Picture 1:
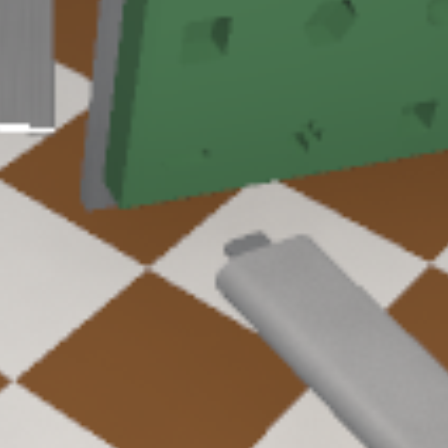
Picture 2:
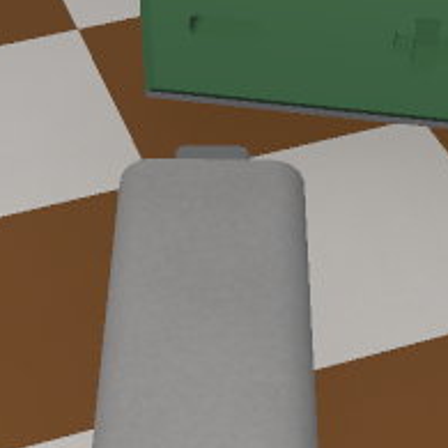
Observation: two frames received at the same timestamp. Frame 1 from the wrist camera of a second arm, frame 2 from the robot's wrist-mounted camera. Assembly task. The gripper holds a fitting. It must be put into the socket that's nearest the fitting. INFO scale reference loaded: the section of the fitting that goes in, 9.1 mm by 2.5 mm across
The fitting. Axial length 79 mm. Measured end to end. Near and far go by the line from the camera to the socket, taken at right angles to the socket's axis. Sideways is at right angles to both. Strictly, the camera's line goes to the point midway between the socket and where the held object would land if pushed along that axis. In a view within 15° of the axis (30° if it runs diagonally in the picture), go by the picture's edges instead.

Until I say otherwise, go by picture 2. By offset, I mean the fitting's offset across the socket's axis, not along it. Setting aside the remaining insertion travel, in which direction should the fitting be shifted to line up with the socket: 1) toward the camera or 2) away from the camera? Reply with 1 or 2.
1
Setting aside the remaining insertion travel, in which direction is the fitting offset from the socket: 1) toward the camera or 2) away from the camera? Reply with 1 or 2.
2
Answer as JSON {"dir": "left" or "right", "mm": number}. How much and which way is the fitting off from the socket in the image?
{"dir": "right", "mm": 3.9}
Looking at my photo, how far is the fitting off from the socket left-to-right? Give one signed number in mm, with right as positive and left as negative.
+3.9 mm
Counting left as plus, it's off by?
-3.9 mm
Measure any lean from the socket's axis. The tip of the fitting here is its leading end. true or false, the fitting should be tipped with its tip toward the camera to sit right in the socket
true
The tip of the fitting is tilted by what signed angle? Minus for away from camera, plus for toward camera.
-3.9°
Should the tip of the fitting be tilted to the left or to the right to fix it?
The tip should be tilted to the right.
